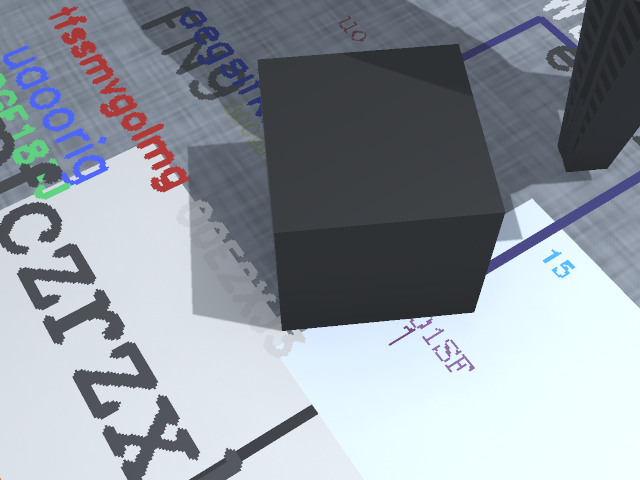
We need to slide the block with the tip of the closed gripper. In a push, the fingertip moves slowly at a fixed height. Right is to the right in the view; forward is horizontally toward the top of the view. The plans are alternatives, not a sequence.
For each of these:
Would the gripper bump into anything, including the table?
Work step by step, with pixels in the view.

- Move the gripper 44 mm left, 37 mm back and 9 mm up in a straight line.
Path of the gripper's tip: (582, 157) to (472, 230)
Height above the table: 9 mm to 17 mm
After 50 mm, a finger hits the block at (474, 105).
Answer: Yes

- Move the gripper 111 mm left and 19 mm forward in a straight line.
Path of the gripper's tip: (582, 157) to (269, 116)
Height above the table: 9 mm to 9 mm
After 42 mm, a finger hits the block at (465, 31).
Answer: Yes

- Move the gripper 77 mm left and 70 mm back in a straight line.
Path of the gripper's tip: (582, 157) to (369, 336)
Height above the table: 9 mm to 9 mm
After 51 mm, a finger hits the block at (474, 107).
Answer: Yes
